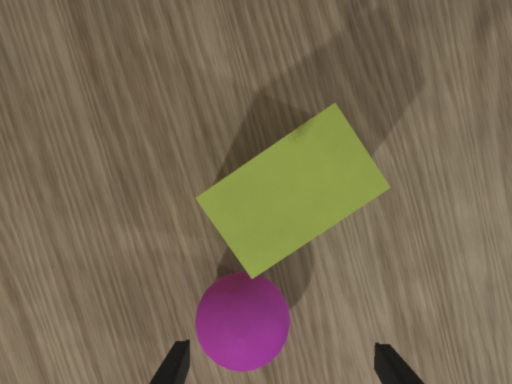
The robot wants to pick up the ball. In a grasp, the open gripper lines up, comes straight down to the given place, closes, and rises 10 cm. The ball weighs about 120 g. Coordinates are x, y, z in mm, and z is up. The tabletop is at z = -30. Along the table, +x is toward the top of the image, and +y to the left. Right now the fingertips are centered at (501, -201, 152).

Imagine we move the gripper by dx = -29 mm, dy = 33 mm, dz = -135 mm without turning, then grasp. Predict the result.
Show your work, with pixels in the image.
Open fingertips: (178, 298) and (275, 299)
Their height above the table: 47 mm
Way in: a finger hits the ball at (276, 311).
Answer: A finger hits the ball on the way in.

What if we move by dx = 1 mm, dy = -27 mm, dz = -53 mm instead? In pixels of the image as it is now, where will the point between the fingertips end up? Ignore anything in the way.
(327, 300)

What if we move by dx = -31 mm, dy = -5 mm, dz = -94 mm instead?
(281, 324)

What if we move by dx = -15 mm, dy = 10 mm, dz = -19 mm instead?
(256, 365)

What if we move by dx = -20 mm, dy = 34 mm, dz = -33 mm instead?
(206, 358)

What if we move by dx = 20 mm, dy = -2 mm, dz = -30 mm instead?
(282, 278)

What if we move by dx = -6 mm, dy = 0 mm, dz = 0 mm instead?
(281, 367)

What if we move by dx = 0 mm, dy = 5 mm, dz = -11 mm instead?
(268, 340)
